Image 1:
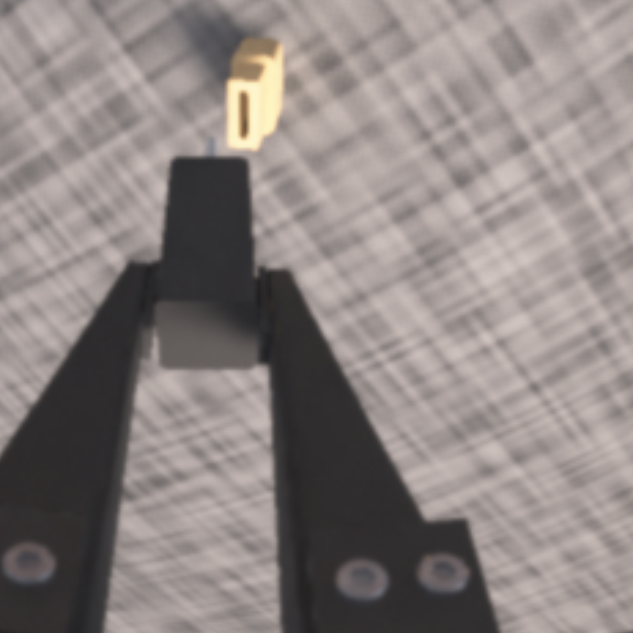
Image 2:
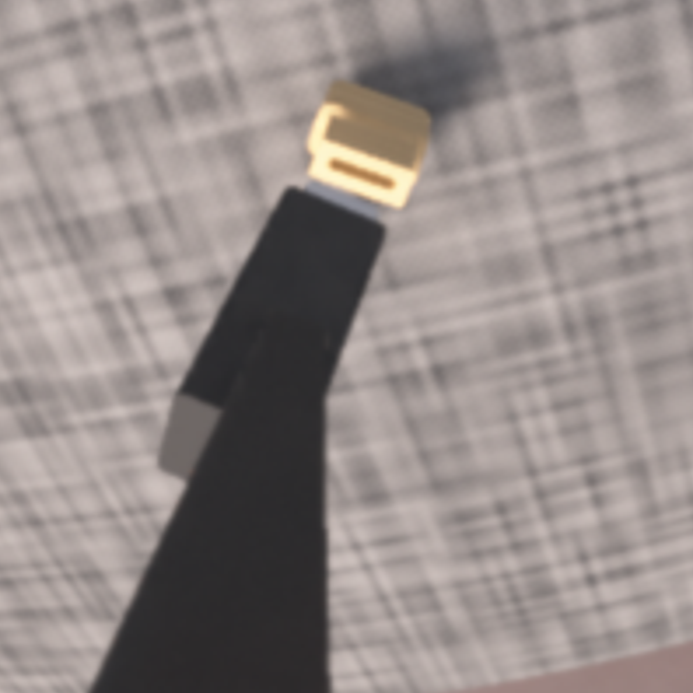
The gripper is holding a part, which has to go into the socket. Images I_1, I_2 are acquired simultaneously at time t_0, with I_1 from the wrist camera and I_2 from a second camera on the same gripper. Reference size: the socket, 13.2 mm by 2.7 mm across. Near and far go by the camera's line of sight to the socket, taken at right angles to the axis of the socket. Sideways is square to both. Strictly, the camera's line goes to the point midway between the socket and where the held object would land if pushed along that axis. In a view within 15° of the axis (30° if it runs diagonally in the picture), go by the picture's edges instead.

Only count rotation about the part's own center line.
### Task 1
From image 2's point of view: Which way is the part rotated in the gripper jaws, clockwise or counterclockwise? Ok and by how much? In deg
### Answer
3° counterclockwise
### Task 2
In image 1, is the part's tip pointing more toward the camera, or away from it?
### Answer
Away
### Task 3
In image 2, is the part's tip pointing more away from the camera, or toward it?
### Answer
Away
